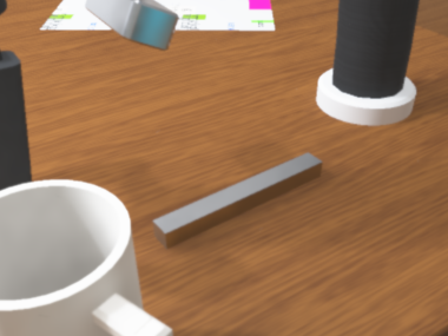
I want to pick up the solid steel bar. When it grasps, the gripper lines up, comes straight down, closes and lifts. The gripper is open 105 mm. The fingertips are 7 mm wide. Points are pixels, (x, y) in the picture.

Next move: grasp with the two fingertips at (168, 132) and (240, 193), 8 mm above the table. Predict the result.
A finger hits the solid steel bar on the way in.
